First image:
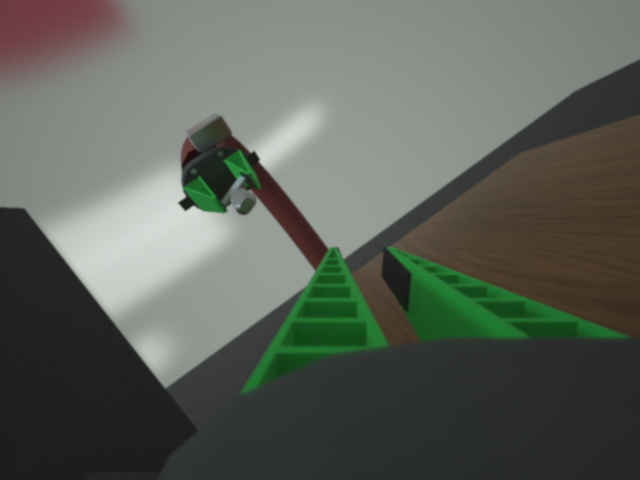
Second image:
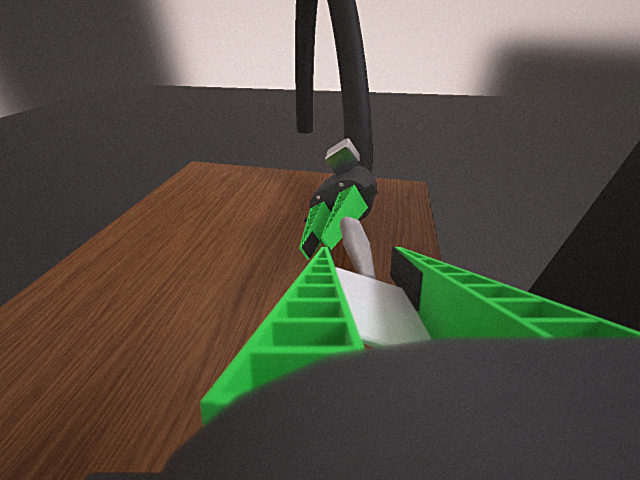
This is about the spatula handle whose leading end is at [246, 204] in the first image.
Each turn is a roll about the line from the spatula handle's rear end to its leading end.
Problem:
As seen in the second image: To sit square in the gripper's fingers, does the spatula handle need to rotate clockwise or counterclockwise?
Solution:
Counterclockwise
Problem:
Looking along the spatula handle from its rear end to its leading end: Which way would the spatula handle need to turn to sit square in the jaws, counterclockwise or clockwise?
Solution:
Counterclockwise
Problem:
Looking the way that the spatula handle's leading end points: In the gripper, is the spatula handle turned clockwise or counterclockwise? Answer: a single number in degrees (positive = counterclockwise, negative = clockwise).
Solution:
-18.0
